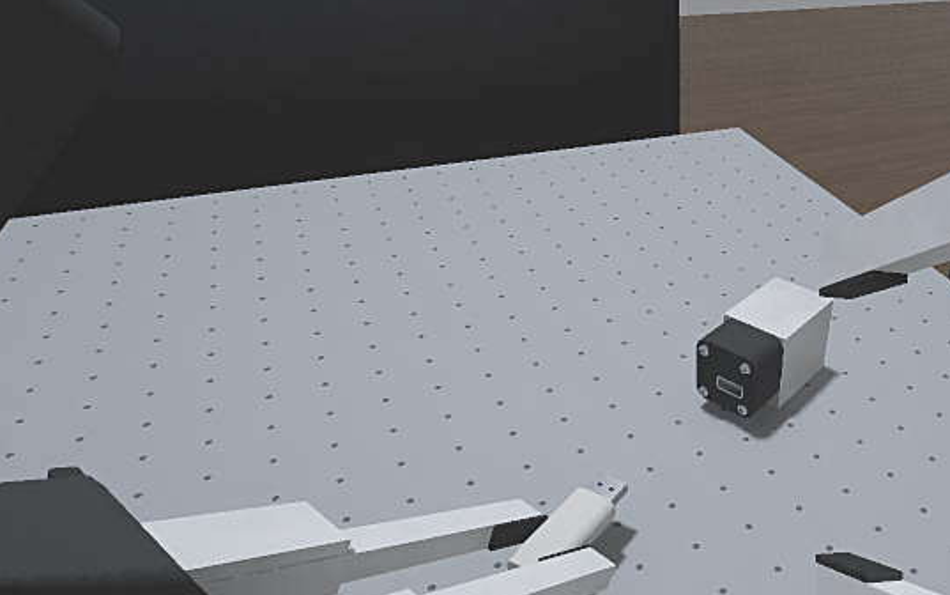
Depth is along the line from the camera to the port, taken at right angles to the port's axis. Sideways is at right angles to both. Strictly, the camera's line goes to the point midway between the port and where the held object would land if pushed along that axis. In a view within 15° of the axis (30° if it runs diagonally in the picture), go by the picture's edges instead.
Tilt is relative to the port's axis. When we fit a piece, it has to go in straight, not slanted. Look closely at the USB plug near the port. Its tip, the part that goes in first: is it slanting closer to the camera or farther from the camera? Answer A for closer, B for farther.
B
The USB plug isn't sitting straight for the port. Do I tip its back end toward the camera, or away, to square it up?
Away
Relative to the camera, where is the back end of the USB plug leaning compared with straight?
Toward the camera
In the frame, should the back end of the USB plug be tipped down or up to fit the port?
up
